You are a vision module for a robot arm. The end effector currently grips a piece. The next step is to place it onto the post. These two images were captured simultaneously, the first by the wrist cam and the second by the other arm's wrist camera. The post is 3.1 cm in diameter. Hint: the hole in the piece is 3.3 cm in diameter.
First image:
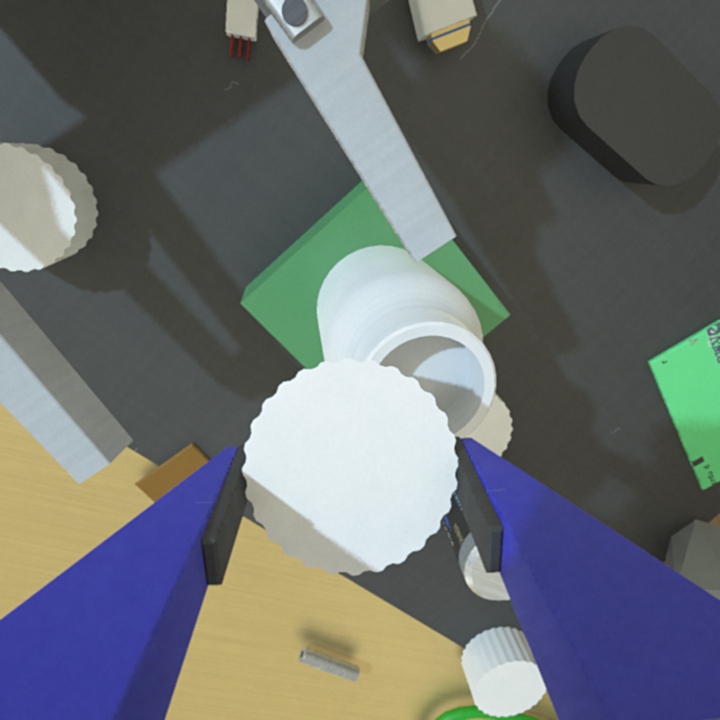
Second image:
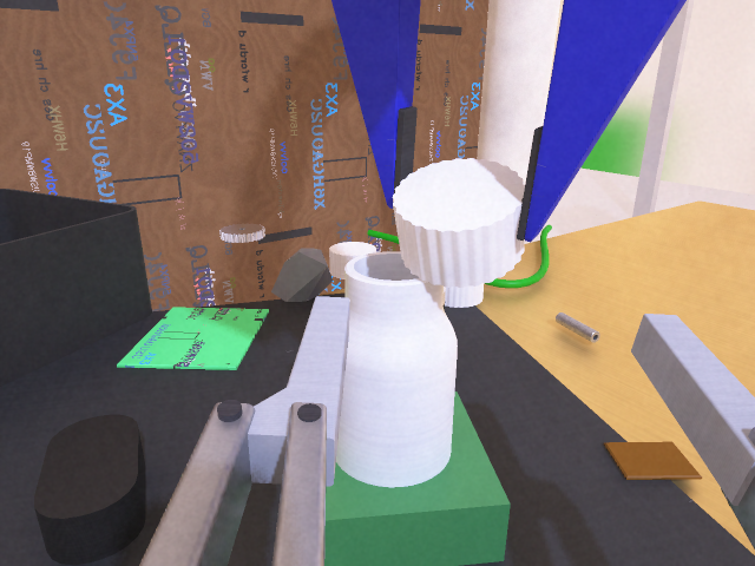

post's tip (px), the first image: (427, 391)
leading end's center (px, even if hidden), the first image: (348, 450)
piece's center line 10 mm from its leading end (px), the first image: (350, 457)
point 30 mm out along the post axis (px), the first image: (470, 464)
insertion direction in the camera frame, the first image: [-0.12, -0.35, 0.93]
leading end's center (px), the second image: (461, 246)
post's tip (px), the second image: (394, 266)
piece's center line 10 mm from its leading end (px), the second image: (459, 219)
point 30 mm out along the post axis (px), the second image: (395, 168)
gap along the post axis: 7.1 mm
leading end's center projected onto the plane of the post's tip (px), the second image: (460, 268)
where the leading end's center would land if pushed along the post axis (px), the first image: (345, 433)
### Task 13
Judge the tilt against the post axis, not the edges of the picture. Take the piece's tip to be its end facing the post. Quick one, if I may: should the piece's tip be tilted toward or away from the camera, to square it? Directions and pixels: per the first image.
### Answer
Toward
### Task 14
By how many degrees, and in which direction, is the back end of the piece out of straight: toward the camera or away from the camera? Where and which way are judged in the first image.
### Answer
22.2°, toward the camera
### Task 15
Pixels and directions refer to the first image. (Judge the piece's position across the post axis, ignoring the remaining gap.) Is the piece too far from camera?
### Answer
Yes
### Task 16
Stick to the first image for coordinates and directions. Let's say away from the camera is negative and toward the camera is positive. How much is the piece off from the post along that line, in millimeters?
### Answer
-2.7 mm
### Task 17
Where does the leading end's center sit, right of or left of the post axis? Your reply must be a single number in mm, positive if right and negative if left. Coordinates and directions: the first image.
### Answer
-20.1
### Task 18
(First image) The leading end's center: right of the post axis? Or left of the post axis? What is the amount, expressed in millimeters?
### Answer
20.1 mm left
